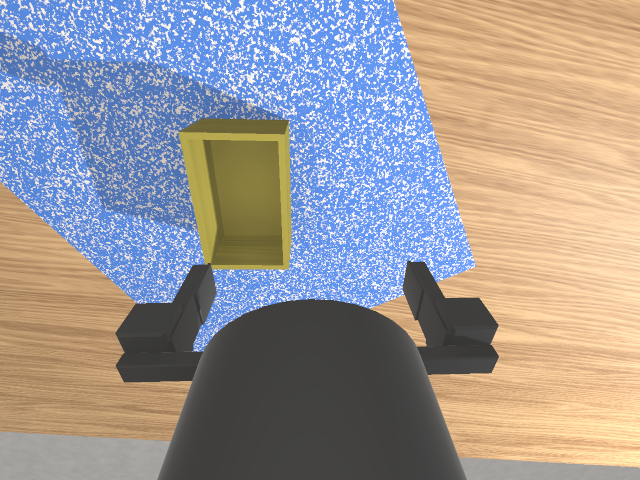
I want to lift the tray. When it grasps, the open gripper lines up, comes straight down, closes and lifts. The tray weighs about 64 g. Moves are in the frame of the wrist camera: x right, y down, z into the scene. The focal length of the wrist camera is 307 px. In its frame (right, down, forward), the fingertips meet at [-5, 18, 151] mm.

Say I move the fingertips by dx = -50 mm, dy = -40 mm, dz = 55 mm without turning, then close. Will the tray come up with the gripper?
Yes.
